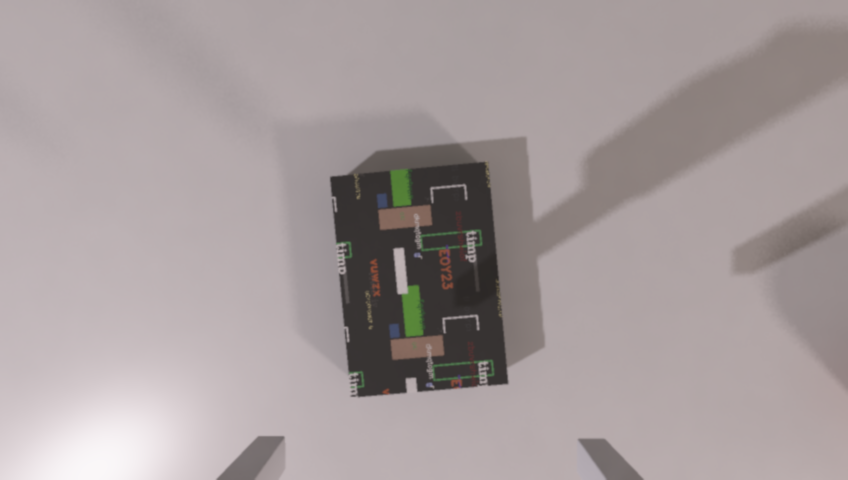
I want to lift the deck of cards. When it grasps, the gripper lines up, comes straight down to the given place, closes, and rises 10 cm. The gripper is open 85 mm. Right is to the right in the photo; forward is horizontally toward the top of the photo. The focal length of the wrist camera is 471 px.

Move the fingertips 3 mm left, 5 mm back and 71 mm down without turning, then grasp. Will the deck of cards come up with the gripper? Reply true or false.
false

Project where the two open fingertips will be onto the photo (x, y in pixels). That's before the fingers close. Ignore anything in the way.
(327, 390) and (519, 391)

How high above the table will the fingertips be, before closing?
7 mm
